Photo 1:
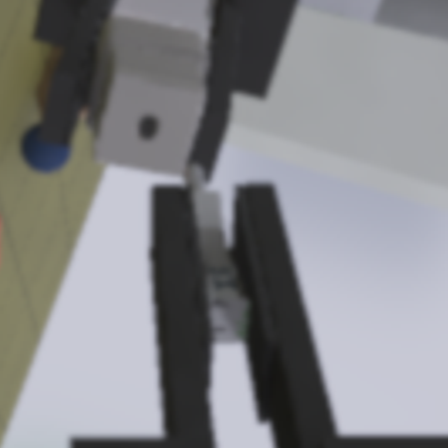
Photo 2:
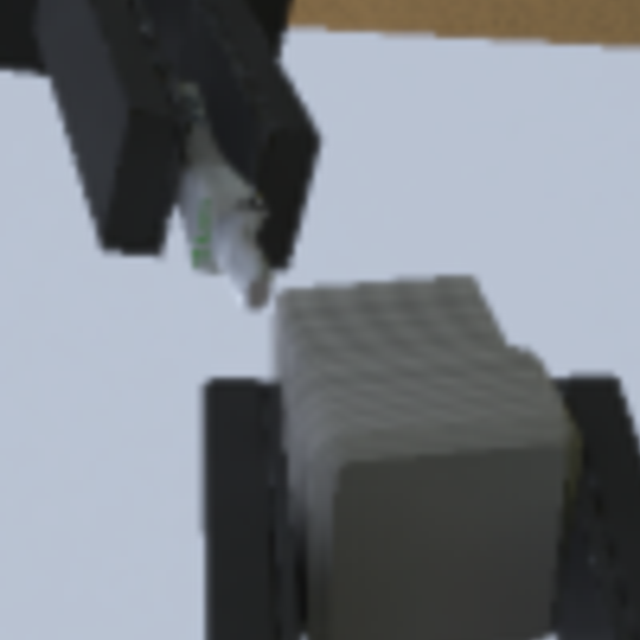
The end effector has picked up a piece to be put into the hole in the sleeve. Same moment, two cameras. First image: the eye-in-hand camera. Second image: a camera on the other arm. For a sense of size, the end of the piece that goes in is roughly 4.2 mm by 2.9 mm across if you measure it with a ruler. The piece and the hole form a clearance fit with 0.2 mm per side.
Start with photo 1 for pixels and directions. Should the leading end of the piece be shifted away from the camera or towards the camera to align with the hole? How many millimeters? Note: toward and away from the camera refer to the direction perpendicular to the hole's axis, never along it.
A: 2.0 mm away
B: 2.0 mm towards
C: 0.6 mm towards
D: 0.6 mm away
B
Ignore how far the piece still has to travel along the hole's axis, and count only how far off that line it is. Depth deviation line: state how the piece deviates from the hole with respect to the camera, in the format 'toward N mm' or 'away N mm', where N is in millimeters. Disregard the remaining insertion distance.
away 2.0 mm
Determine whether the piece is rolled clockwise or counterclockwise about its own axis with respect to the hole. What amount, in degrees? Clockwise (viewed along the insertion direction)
Hard to tell from this view: somewhere between 0° and 31° counterclockwise. I'd look again from closer, or from another side.
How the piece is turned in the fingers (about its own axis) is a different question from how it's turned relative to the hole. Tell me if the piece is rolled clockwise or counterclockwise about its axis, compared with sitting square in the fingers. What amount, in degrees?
Unclear from this view: probably between 15° clockwise and 16° counterclockwise. I'd look again from closer, or from another side.
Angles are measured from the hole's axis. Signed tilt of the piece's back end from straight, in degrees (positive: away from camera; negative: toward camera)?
+3°
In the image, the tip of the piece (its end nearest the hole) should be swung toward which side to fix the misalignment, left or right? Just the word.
right
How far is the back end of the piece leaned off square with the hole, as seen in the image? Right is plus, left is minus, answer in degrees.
3°
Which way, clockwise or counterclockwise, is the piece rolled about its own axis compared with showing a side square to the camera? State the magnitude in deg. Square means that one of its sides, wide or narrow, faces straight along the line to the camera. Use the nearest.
Unclear from this view: probably between 35° clockwise and 0°. I'd look again from closer, or from another side.
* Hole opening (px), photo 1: (148, 127)
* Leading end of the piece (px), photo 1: (191, 172)
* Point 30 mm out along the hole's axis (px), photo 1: (154, 220)
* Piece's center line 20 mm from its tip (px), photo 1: (208, 244)
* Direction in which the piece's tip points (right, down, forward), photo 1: [-0.03, -0.57, 0.82]
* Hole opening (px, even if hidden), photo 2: (371, 374)
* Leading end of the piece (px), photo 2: (258, 293)
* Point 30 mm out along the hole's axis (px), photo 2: (299, 198)
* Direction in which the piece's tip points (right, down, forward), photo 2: [0.20, 0.49, -0.85]
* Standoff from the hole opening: 13.3 mm
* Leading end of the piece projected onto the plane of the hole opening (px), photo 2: (287, 378)
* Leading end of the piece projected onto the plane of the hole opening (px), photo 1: (186, 134)
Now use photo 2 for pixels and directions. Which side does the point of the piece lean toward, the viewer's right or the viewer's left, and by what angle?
The viewer's right, 4°
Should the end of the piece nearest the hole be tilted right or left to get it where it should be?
left
